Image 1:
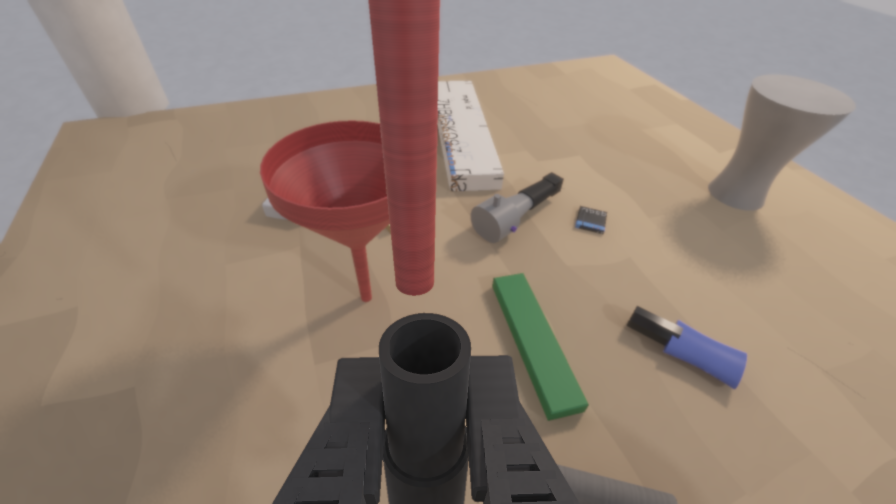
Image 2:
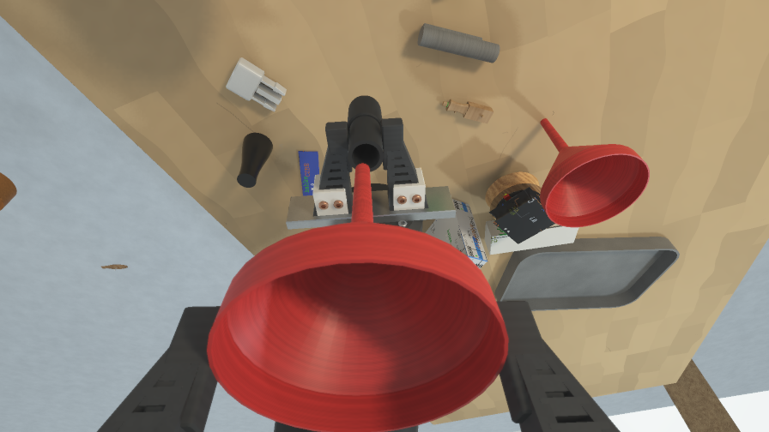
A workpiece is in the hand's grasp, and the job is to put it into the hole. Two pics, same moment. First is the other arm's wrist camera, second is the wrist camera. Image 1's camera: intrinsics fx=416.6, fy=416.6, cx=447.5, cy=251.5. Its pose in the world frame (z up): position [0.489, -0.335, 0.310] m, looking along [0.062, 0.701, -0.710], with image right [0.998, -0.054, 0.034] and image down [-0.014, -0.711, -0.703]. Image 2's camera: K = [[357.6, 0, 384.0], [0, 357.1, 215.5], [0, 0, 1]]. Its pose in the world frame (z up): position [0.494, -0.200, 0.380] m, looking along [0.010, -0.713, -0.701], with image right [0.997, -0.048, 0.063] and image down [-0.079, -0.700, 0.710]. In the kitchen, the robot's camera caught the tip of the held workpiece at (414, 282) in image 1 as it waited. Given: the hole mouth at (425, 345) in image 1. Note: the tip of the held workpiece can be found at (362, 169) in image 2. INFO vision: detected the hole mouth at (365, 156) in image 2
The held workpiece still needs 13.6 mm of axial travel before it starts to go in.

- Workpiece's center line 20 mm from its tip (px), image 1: (410, 163)
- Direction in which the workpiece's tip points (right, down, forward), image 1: [-0.02, 0.81, 0.58]
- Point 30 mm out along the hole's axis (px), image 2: (366, 191)
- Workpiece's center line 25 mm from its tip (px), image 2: (362, 202)
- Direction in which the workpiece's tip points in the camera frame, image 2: [-0.05, -0.58, 0.81]
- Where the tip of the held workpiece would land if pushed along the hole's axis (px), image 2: (362, 155)
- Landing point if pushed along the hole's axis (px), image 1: (416, 342)

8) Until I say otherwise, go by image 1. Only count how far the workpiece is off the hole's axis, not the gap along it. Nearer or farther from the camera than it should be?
farther

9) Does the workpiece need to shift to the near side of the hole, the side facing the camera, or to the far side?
near

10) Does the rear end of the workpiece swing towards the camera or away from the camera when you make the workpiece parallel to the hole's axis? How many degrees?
0°

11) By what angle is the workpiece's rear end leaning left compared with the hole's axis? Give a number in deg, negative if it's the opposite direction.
0

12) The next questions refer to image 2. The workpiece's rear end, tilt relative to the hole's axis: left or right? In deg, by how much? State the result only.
0°

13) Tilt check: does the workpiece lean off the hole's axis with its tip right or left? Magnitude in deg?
0°
